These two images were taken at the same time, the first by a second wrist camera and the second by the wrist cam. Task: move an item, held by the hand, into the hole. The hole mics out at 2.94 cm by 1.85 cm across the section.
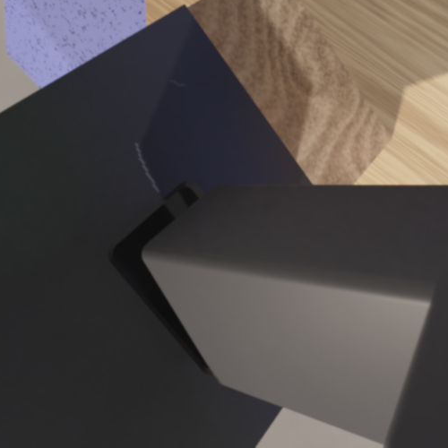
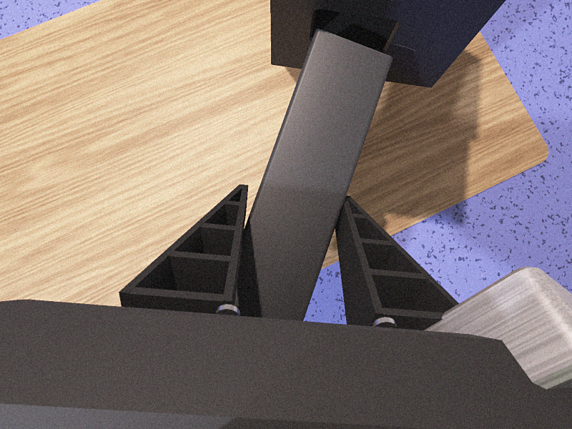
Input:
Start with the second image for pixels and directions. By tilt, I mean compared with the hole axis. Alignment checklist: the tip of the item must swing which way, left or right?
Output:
left
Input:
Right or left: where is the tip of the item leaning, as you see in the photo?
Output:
right
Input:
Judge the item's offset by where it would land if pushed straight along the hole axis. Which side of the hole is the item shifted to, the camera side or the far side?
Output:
The camera side, 1.3 mm.
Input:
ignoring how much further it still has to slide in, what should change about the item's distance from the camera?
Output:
make it farther
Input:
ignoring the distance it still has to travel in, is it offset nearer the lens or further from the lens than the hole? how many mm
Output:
nearer the lens, 1.3 mm
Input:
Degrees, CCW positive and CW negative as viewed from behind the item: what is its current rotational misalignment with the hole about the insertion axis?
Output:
-3.6°
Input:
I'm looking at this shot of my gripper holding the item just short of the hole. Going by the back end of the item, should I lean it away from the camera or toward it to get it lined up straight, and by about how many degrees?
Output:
Toward the camera, 3.5°
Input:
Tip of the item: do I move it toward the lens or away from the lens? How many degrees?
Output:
Away from the lens, 3.5°
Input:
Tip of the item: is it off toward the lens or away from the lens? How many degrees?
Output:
Toward the lens, 3.5°
